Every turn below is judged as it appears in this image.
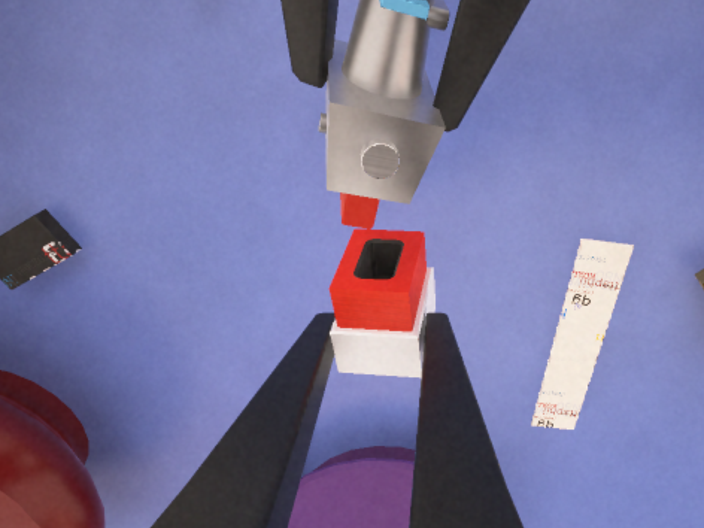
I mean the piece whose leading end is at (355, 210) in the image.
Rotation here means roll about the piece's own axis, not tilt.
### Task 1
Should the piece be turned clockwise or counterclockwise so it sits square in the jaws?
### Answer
clockwise
